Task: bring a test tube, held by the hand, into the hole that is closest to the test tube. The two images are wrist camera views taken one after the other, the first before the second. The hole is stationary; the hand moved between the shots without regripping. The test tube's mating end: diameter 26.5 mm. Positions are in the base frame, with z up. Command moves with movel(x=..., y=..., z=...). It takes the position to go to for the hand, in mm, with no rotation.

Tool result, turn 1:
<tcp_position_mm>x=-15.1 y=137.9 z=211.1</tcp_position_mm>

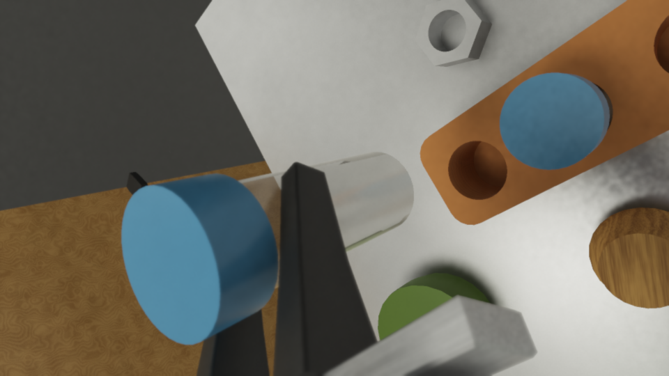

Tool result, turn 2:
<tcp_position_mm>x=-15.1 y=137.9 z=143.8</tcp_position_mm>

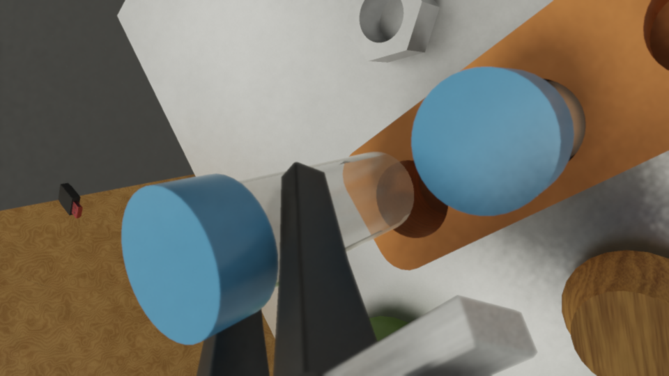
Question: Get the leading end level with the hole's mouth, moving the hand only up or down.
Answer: movel(x=-15.1, y=137.9, z=130.0)
